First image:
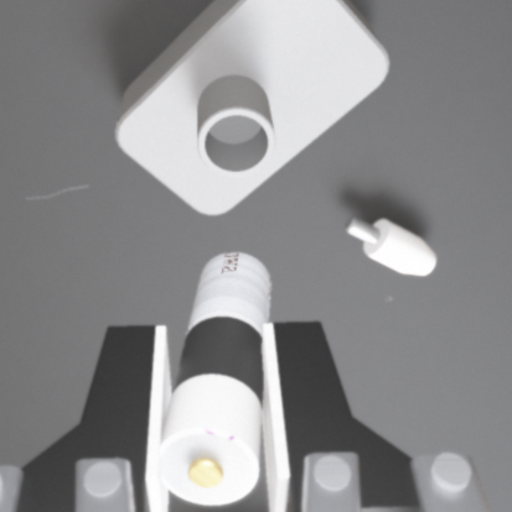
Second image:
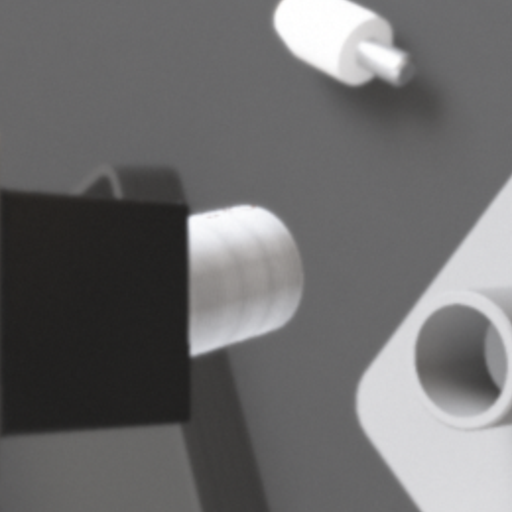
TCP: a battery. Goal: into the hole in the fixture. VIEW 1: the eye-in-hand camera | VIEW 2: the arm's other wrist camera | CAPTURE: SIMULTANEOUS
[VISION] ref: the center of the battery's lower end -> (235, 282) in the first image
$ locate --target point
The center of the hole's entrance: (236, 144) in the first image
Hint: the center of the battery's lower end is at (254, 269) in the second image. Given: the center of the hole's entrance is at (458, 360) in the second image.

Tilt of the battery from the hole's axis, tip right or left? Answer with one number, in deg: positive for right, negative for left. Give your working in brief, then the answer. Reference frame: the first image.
Tip at (235, 282)
50 mm back along its center line: (206, 469)
If it were straight, that would be at (249, 504)
The difference has a component of 39.3 px left
At about 7.12 px/mm, that's 39.3 / 7.12 = 5.5 mm
Its tail end leans asin(5.5 / 50) = 6° that way, so its tip points right
Final answer: +6

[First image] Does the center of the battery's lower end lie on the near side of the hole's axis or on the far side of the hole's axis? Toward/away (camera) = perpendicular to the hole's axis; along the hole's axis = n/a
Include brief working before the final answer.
The first image: tip at (235, 282), hole at (236, 144)
The second image: tip at (254, 269), hole at (458, 360)
Let g be the gap along the axis, d the offset away from the first image's camera, and s the offset to the right in the first image
s ≈ -2.4 mm
In the first image it looks 27.6 mm out along the axis: 0.47 g + 0.88 d + 0.01 s = 27.6
In the second image it looks 19.8 mm out along the axis: 0.65 g - 0.05 d + 0.76 s = 19.8
Solving: g = 34.3 mm, d = 13.1 mm
Final answer: Far side

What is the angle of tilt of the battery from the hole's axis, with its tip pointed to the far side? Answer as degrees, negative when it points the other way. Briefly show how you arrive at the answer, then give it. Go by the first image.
If it were straight, the battery would be seen about 40° from end-on
It's seen about 31° from end-on
Its tail end leans 40 - 31 = 9° to the near side, so its tip points to the far side
Final answer: +9

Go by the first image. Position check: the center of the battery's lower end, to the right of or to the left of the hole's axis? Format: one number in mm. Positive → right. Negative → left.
-2.4

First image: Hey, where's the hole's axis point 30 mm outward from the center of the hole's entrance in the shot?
(242, 216)

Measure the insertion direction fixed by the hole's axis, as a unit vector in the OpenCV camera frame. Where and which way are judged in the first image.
[-0.02, -0.58, 0.81]

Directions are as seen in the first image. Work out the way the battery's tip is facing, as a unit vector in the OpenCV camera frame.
[0.10, -0.46, 0.88]

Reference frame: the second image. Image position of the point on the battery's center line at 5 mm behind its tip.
(224, 277)

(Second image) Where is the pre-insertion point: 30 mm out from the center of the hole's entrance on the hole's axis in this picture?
(280, 382)

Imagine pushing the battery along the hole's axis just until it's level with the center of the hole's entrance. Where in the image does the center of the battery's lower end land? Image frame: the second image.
(463, 257)

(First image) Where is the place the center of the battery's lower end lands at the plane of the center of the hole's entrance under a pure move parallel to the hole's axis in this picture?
(229, 192)
